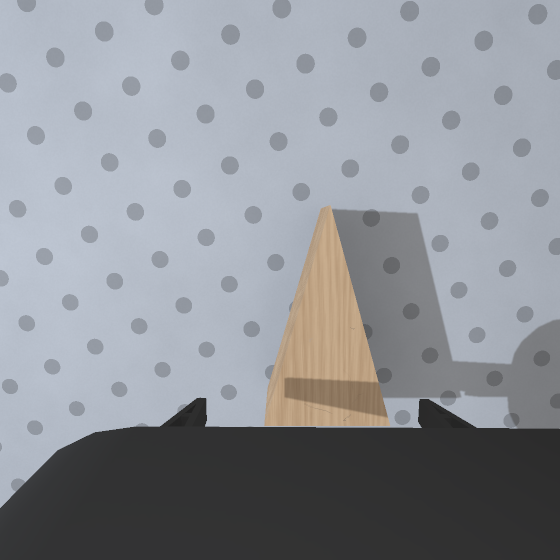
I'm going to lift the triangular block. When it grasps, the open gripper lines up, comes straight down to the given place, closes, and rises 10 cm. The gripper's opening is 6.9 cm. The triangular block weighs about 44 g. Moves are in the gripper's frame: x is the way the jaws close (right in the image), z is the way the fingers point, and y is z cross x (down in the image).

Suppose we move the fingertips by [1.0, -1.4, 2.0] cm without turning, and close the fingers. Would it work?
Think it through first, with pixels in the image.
Open fingertips: [242, 348] and [427, 349]
Their height above the table: 3.7 cm
Way in: clear.
Between the pads: nothing. They close 0.3 cm short of it.
Answer: No
